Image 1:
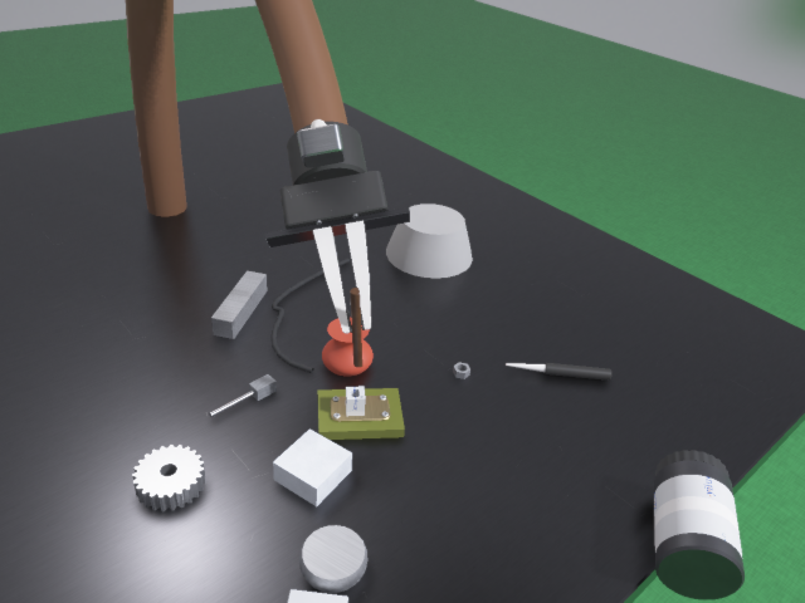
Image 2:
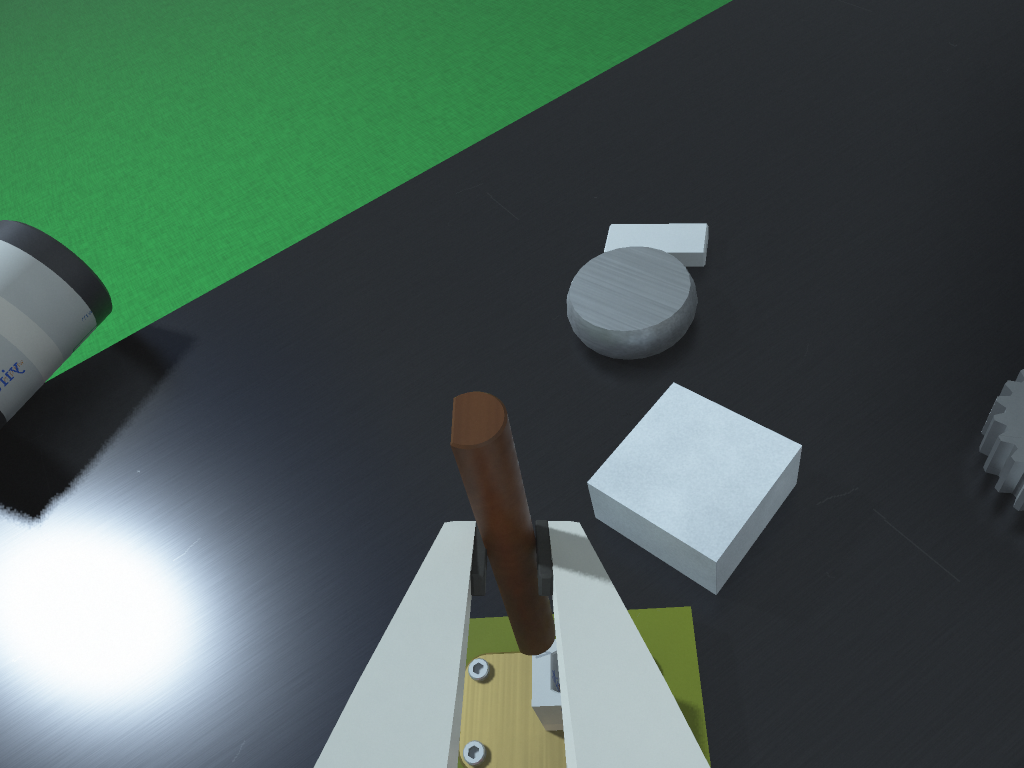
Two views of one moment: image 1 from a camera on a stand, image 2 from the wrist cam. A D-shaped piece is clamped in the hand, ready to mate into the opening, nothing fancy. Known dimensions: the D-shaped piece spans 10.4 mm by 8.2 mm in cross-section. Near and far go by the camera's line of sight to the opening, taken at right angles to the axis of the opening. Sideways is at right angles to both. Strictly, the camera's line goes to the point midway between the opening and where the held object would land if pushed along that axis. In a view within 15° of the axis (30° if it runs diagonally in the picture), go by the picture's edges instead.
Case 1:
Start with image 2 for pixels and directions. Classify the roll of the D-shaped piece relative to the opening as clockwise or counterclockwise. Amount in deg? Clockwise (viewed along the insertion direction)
1° counterclockwise
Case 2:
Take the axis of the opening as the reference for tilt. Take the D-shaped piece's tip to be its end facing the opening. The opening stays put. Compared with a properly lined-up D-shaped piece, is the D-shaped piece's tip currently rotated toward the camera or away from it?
The tip is rotated 2° away from the camera.
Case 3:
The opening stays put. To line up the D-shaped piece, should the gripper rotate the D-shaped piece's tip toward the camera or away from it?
Rotate the tip 2° toward the camera.
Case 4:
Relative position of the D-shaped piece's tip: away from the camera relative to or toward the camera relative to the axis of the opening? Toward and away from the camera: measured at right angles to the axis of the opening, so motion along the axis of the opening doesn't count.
Toward
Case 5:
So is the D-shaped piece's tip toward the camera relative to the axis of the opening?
Yes
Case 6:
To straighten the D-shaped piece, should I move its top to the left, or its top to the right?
Top to the left
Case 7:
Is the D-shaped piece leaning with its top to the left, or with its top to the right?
Top to the right
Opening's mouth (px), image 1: (355, 392)
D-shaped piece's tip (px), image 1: (359, 364)
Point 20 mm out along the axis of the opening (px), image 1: (356, 376)
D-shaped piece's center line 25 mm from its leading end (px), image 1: (358, 343)
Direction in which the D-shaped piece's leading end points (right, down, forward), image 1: [0.00, 0.81, 0.58]
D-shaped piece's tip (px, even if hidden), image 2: (533, 633)
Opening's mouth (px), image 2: (564, 671)
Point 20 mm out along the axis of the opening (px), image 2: (552, 642)
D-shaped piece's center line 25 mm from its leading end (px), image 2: (519, 586)
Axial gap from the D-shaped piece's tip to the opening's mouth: 33 mm
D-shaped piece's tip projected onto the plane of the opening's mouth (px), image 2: (556, 681)
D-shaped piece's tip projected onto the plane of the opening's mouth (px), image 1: (357, 390)
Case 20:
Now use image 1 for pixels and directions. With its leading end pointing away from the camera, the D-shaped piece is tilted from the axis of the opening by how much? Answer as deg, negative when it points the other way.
0
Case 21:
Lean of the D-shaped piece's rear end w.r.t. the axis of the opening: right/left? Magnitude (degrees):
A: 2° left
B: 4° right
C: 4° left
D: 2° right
C
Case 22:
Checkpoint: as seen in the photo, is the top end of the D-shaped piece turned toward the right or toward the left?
left
